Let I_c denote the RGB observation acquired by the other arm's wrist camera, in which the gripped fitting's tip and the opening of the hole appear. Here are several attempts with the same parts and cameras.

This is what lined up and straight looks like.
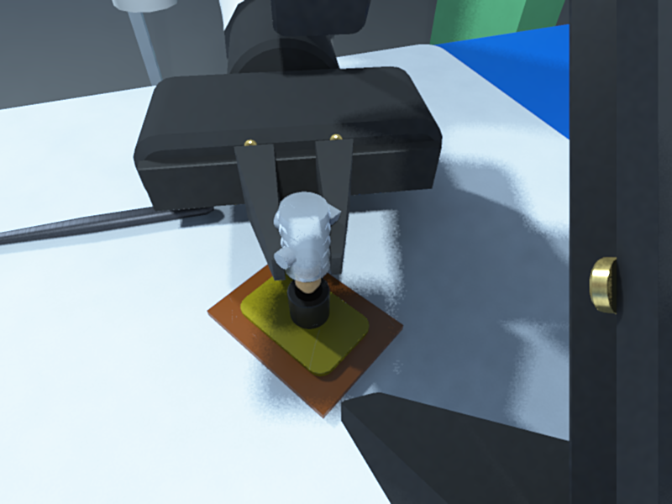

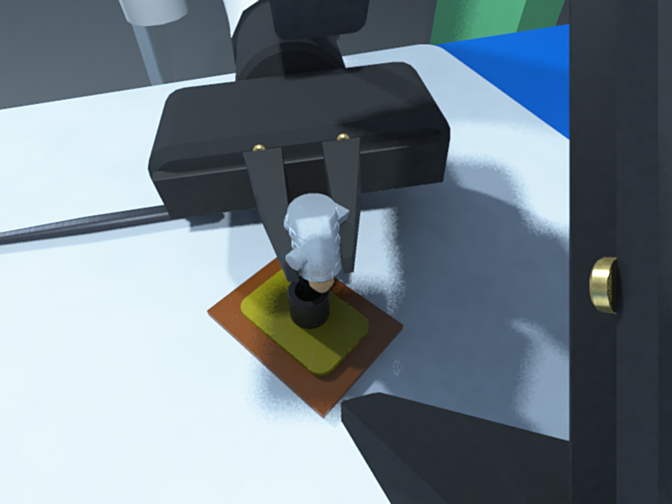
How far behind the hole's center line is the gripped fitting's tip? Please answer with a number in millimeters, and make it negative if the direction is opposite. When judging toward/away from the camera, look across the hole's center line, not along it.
0.9
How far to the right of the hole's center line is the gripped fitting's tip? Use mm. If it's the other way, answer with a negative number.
5.3
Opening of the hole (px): [308, 290]
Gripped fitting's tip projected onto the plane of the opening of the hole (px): [322, 287]
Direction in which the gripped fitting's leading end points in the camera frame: [0.06, 0.67, 0.74]

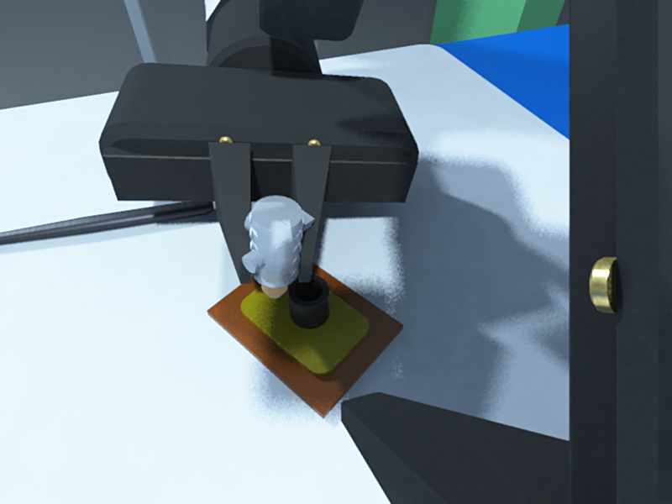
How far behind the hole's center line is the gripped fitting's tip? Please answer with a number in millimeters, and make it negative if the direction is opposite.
-1.5
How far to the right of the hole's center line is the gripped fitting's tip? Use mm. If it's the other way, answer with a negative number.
-12.8
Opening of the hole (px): [308, 290]
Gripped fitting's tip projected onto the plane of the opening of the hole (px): [275, 297]
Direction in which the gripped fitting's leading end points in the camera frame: [-0.13, 0.67, 0.73]

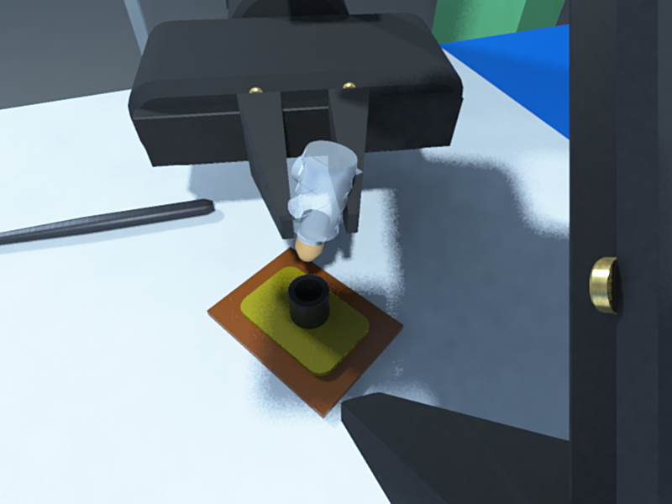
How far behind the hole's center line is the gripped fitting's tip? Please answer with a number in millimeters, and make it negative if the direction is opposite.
0.5
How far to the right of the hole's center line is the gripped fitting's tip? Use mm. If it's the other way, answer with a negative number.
0.0
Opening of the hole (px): [308, 290]
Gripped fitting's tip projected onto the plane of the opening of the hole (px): [308, 289]
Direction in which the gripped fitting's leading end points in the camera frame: [-0.23, 0.74, 0.63]

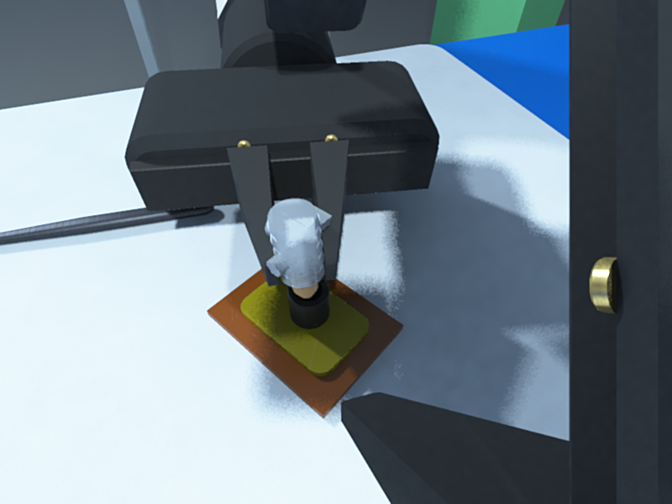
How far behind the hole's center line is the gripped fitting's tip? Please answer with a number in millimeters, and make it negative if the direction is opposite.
-1.6
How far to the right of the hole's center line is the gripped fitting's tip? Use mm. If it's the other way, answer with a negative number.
-0.8
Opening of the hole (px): [308, 290]
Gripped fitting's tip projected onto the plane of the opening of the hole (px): [306, 293]
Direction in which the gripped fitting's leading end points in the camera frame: [0.05, 0.67, 0.74]
